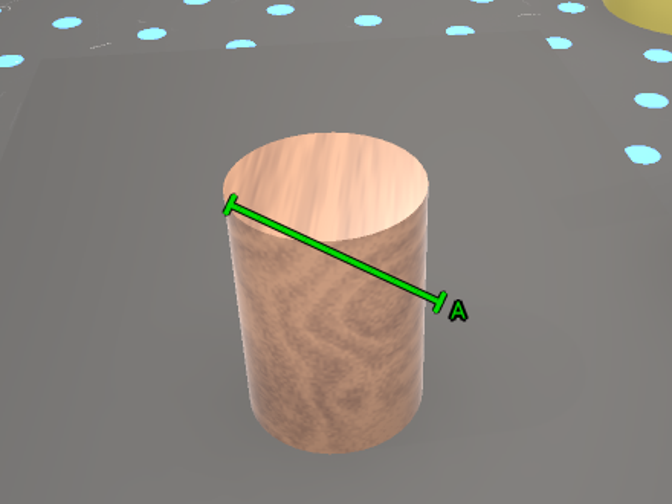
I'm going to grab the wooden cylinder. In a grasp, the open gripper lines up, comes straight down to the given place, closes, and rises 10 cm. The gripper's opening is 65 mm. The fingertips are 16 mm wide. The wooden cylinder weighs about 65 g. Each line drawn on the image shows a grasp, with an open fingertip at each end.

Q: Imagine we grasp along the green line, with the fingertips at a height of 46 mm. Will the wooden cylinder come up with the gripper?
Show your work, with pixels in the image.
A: Open fingertips: [230, 204] and [439, 302]
Way in: clear.
The fingers overlap it by 19 mm from their tips.
Width at the pads: 45 mm
Once gripped, the pads press on it head-on.
Weight: about 65 g
Center of mass: [331, 293], 0 mm horizontally from the middle of where it's gripped
The pads can hold that.
Answer: Yes.
